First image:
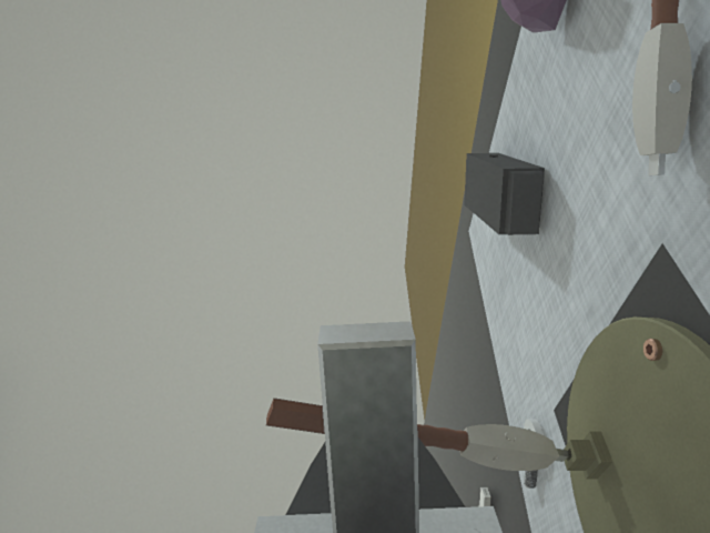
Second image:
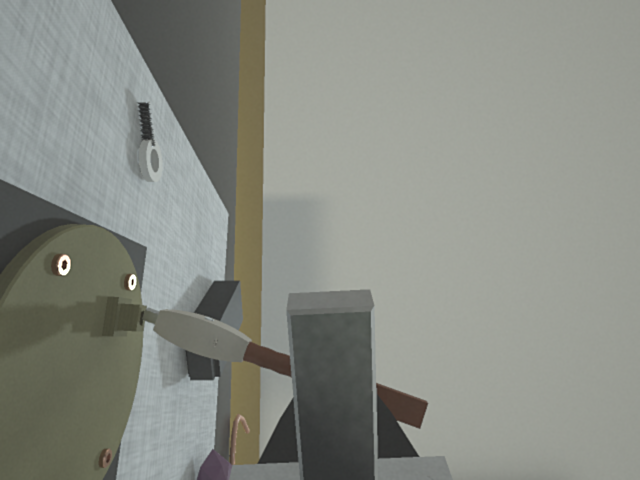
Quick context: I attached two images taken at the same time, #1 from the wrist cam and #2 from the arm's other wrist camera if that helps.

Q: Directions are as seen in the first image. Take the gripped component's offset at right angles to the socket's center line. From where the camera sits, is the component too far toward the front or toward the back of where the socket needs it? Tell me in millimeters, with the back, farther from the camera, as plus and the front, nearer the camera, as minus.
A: +1.4 mm

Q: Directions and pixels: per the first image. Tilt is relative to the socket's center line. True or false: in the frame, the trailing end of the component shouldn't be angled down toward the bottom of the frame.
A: False

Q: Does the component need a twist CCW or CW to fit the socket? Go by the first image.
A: It needs a 7° twist CW.

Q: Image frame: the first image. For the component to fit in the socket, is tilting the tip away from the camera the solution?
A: No

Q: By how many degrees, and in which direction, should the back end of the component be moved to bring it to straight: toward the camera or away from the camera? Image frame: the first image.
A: 14°, away from the camera

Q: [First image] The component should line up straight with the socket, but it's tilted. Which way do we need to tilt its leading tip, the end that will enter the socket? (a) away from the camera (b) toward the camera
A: b
